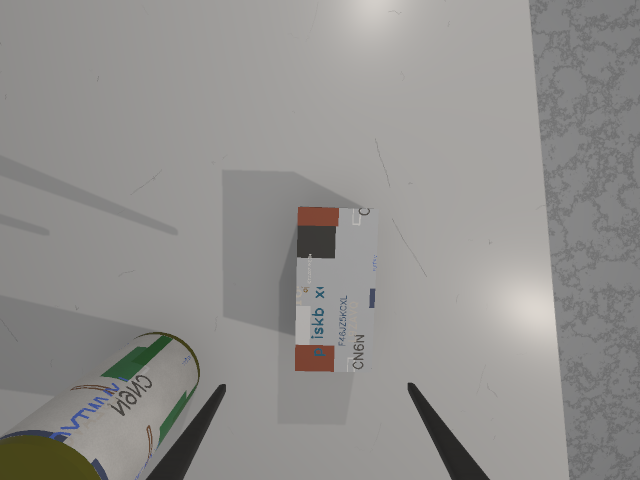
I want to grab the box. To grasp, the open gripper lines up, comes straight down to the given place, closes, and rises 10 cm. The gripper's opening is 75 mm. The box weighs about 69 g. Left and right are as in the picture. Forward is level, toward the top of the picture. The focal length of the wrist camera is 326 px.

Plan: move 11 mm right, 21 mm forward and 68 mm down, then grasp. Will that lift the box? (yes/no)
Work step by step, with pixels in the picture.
Open fingertips: (273, 293) and (395, 292)
Their height above the table: 56 mm
Way in: clear.
Between the pads: nothing. They close 2 mm short of it.
Answer: no
